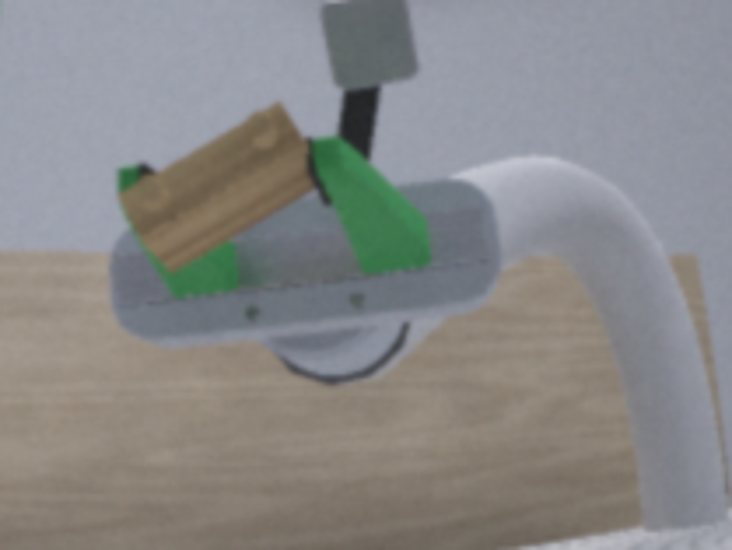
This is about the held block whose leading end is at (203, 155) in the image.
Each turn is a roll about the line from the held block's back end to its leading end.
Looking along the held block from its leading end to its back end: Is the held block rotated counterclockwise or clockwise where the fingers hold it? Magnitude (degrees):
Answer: counterclockwise, 25°
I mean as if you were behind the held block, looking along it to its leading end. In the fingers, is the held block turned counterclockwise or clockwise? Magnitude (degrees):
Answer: clockwise, 25°
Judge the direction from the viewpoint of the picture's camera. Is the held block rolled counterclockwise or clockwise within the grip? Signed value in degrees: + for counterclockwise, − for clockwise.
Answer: +25
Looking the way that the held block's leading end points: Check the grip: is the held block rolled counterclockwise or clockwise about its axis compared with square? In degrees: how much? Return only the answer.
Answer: clockwise, 25°
